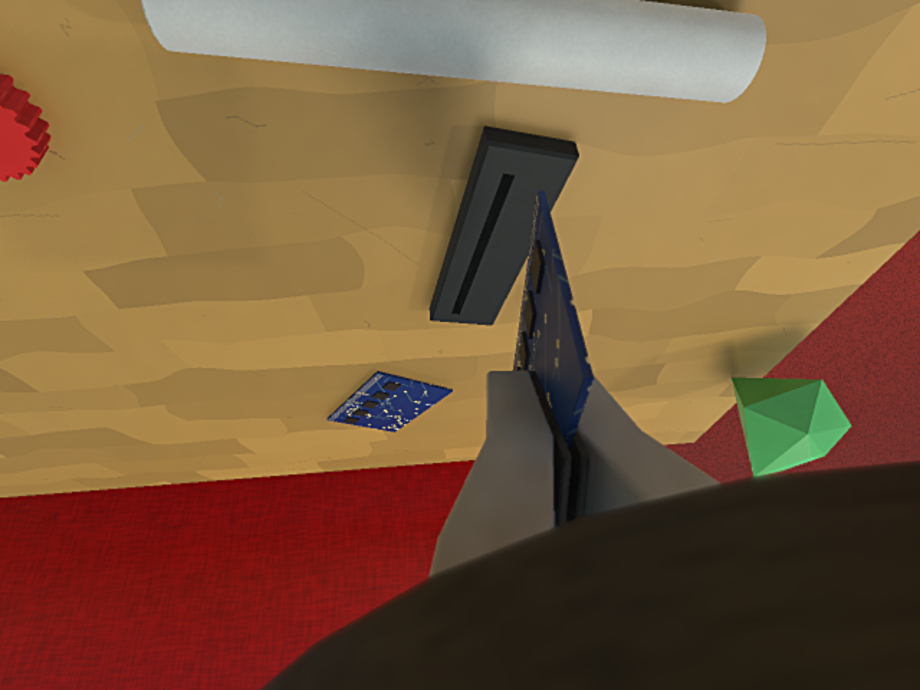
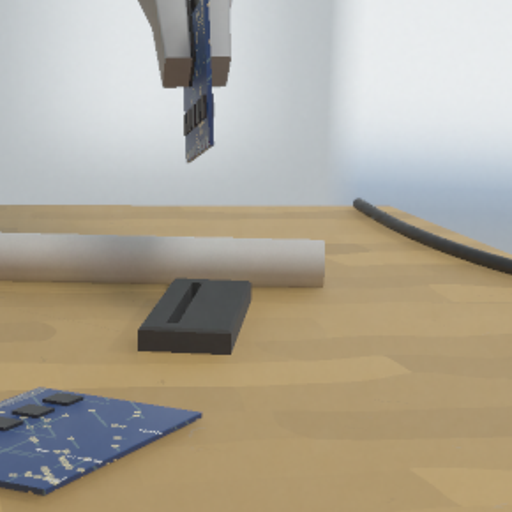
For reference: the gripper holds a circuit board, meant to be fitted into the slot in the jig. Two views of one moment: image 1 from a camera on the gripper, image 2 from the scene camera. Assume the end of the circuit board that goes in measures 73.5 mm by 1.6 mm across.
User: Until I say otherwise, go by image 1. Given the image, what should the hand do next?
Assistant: Swing the circuit board's tail end 10.1° to the far side, pivoting on its leading end. Roll it 12.7° clockwise, as seen from its tail end. Move the circuit board 11.8 mm left and 28.9 mm to the far side. Then guide it straight in.
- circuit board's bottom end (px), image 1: [523, 312]
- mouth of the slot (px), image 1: [477, 256]
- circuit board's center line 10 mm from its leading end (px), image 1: [527, 340]
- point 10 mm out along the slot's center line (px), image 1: [479, 277]
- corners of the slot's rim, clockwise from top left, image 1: [503, 173], [515, 175], [459, 314], [450, 313]
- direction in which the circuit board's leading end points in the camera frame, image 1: [-0.03, -0.75, 0.66]
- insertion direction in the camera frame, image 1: [-0.06, -0.85, 0.52]
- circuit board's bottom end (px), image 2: [199, 155]
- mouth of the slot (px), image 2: [185, 301]
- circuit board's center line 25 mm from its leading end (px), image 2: [196, 85]
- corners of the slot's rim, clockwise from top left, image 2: [192, 282], [202, 283], [178, 323], [166, 323]
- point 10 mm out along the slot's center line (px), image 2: [186, 272]
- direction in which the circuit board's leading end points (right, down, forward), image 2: [0.04, 1.00, 0.04]
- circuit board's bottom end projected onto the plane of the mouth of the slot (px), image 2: [196, 286]
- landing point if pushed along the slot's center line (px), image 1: [503, 191]
